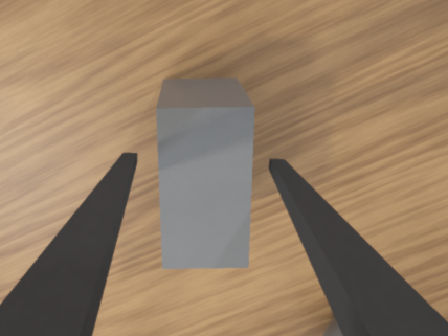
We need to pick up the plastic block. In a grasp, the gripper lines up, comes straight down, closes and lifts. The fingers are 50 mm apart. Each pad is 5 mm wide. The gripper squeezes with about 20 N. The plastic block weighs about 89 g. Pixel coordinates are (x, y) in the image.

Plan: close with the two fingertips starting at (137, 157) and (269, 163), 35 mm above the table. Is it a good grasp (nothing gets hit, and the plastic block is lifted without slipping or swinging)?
Yes
